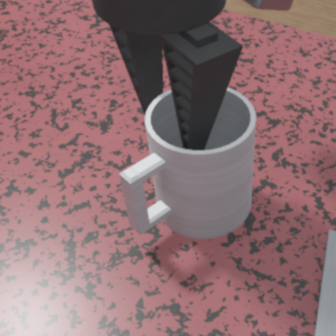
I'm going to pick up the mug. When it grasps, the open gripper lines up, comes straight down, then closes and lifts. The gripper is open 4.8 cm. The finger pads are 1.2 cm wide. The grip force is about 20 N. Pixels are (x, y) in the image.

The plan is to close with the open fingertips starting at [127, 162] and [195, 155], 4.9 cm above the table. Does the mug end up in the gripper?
Yes
